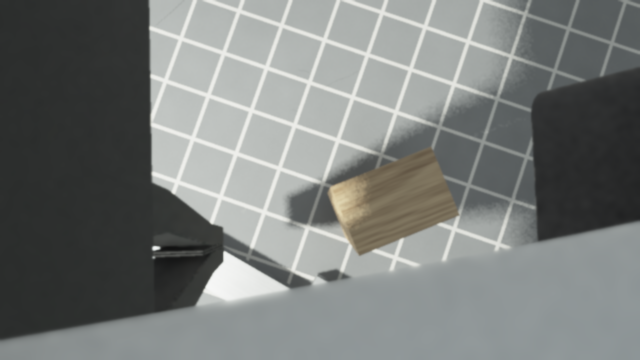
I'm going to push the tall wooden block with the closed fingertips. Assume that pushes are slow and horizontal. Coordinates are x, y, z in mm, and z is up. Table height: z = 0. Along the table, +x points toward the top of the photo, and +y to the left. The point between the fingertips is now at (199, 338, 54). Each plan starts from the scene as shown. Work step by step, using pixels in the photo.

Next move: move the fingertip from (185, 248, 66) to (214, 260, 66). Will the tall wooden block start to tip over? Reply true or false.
Center of mass: (379, 201)
Path: (419, 283) to (389, 209)
The push is 66 mm up, and the edge of the base is 13 mm past the center of mass.
Tipping takes table friction over about 0.2, and most tables have more.
Answer: true

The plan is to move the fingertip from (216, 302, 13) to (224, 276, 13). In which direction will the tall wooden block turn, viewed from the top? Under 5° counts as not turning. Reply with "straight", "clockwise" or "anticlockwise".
Center of mass: (379, 201)
Path: (290, 203) to (342, 189)
Looking along the push, its line passes 10 mm left of the center of mass.
Pushing on the left turns it clockwise.
Answer: clockwise
